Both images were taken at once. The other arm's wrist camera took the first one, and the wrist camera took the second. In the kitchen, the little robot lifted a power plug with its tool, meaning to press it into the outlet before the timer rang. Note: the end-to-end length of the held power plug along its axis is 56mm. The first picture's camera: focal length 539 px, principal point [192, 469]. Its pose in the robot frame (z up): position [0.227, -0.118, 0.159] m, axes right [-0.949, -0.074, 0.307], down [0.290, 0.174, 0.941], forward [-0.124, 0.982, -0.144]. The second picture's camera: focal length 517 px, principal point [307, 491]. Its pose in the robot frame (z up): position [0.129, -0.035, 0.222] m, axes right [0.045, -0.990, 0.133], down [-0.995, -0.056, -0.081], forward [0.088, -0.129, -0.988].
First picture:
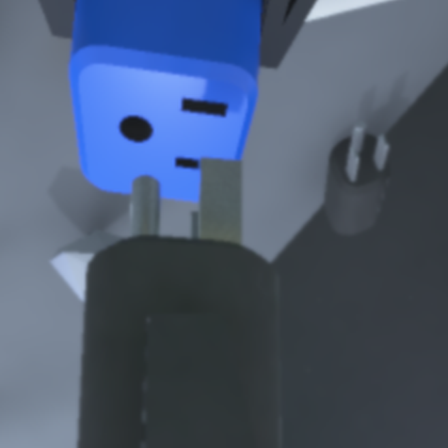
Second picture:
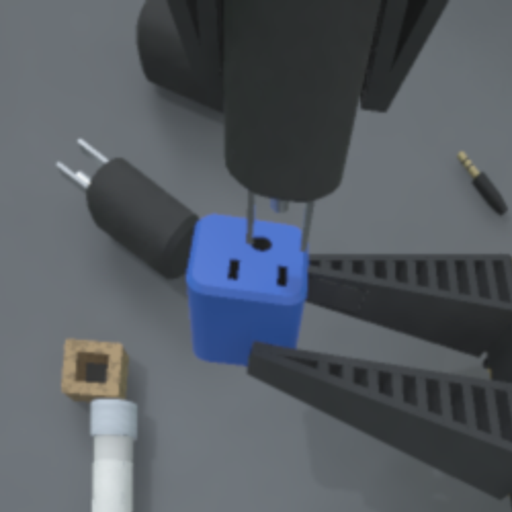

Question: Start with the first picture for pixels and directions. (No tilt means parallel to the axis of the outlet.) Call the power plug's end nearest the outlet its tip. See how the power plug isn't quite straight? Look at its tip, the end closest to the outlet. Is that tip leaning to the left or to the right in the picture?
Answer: Left
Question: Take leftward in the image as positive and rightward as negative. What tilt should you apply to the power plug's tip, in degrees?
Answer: -2°
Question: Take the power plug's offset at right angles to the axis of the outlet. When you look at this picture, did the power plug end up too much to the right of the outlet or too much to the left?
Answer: right
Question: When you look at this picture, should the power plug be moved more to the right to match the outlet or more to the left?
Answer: left
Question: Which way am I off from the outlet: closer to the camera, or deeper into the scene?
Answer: Closer to the camera.
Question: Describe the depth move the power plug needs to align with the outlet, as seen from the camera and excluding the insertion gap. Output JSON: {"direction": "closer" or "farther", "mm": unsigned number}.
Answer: {"direction": "farther", "mm": 3.8}
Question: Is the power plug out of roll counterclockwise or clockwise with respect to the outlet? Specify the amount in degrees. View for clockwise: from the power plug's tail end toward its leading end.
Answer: 0°
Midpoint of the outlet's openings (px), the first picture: [170, 133]
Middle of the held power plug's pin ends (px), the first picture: [182, 185]
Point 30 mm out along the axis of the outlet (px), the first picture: [159, 294]
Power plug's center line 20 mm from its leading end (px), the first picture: [180, 300]
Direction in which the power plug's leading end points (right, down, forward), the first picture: [0.01, -0.98, 0.18]
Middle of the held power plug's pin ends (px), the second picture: [278, 224]
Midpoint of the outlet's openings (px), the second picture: [259, 259]
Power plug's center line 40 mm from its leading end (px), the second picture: [299, 24]
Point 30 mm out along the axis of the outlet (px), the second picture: [267, 142]
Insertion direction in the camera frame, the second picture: [-0.14, 0.43, 0.89]
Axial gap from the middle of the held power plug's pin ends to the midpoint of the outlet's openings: 12.8 mm
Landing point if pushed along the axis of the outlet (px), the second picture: [273, 267]
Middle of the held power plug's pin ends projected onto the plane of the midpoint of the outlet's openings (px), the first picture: [186, 117]
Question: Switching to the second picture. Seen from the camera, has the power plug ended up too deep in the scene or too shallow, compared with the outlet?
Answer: Too shallow
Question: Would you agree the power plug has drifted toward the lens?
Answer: Yes
